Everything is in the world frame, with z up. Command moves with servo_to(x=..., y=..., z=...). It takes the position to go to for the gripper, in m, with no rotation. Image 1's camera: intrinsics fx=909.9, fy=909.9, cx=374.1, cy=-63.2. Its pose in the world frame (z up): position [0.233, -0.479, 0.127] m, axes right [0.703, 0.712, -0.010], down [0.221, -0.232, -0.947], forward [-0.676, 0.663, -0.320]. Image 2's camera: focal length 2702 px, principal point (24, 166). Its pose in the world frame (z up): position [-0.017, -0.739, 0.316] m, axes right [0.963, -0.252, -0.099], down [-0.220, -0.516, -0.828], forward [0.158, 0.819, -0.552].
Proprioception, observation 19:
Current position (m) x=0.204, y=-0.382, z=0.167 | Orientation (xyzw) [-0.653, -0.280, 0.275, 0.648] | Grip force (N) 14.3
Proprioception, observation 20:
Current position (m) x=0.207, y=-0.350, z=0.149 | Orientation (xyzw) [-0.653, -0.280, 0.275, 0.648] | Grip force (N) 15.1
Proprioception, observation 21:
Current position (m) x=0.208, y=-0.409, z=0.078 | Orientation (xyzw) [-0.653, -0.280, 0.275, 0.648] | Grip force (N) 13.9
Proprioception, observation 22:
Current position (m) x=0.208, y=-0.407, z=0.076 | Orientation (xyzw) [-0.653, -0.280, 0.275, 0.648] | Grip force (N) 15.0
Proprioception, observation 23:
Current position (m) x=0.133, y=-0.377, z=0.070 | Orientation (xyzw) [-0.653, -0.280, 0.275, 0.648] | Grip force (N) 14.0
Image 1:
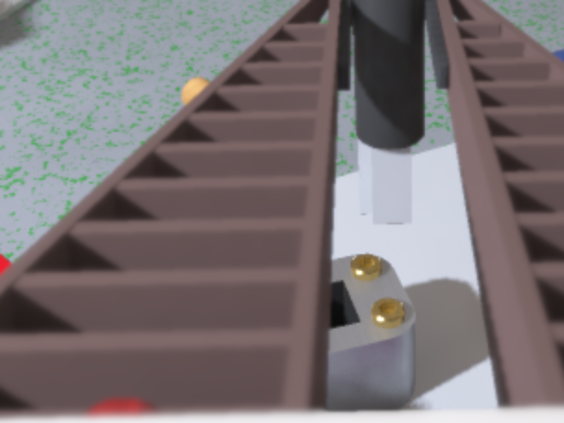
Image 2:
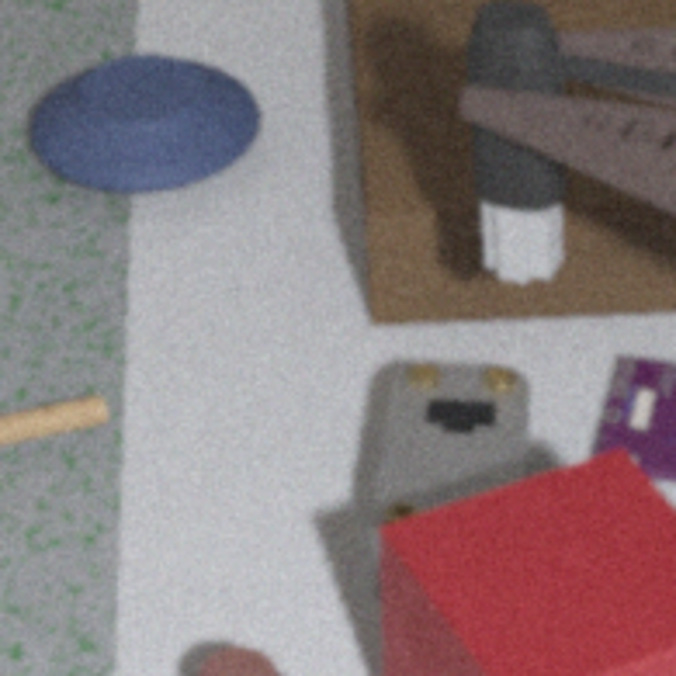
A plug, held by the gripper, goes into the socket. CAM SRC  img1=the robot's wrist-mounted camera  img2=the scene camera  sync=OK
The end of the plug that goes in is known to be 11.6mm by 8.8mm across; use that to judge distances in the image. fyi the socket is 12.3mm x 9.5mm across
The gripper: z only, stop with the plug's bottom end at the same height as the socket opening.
servo_to(x=0.133, y=-0.377, z=0.042)
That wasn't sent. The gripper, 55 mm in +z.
servo_to(x=0.133, y=-0.377, z=0.125)
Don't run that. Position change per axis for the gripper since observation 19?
x=-0.071, y=0.005, z=-0.097
